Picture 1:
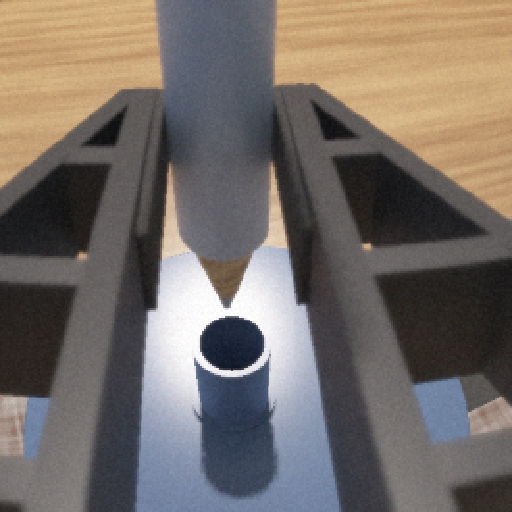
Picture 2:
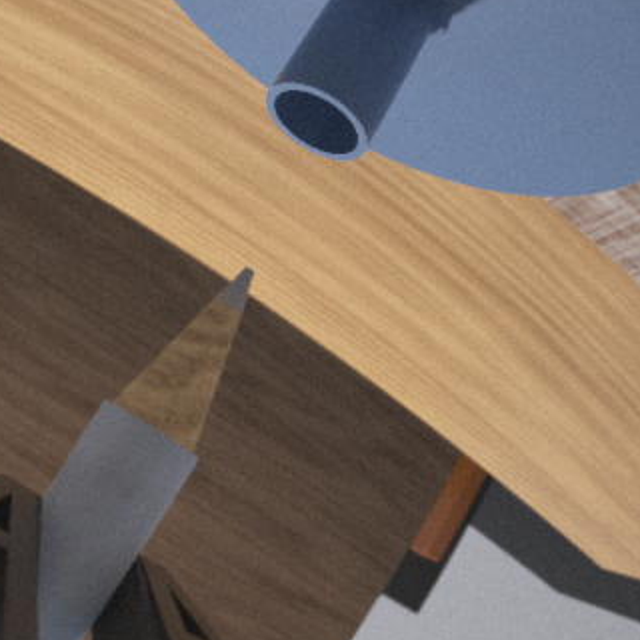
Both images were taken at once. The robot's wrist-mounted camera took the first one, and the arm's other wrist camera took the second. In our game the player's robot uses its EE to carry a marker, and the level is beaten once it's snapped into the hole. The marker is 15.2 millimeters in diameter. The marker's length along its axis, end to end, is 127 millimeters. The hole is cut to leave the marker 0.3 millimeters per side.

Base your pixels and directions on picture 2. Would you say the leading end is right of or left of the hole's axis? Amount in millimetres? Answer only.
3.1 mm right
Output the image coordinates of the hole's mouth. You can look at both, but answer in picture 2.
[315, 123]
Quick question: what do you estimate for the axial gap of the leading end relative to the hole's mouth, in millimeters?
31.9
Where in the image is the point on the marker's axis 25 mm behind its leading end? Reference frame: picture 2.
[158, 419]
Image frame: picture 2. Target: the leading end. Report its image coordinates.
[249, 270]
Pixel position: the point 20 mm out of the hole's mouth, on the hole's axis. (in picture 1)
[230, 300]
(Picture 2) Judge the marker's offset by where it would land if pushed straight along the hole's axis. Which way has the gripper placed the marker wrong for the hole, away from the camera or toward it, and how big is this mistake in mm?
Toward the camera, 8.1 mm.
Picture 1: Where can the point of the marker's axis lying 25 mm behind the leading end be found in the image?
[223, 230]
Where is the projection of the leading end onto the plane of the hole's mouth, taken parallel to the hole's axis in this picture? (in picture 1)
[230, 373]
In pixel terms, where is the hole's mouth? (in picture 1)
[231, 342]
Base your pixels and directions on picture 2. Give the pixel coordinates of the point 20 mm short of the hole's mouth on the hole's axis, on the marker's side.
[260, 213]
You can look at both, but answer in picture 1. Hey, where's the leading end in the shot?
[227, 306]
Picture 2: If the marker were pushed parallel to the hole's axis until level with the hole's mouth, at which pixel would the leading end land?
[345, 110]
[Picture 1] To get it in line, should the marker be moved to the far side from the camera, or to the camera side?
To the far side from the camera, 8.6 mm.
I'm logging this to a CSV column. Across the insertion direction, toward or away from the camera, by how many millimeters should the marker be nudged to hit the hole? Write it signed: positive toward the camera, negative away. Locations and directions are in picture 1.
-8.6
